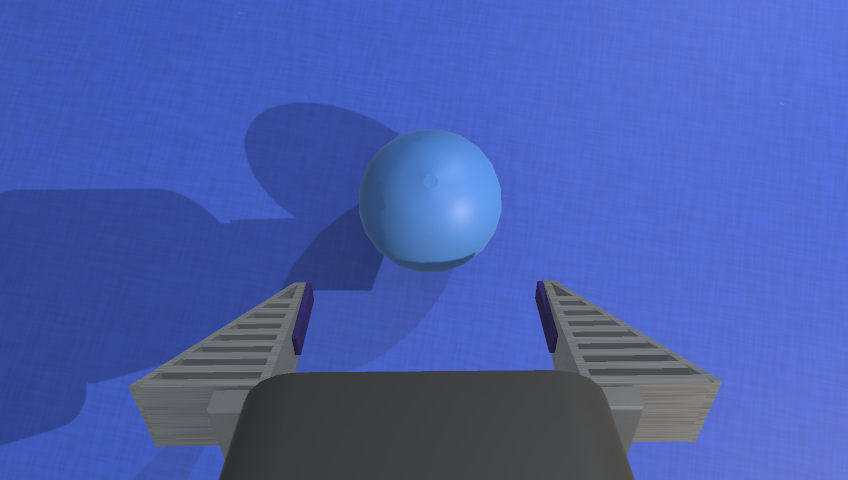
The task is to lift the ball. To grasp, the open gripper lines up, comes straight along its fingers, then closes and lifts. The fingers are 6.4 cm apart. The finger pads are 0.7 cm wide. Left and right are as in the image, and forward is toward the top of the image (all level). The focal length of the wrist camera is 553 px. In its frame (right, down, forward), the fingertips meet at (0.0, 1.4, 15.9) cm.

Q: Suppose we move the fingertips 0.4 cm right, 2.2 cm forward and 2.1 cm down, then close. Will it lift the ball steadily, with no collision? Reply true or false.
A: true

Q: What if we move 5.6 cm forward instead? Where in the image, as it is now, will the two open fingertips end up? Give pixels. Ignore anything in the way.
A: (319, 107) and (529, 105)
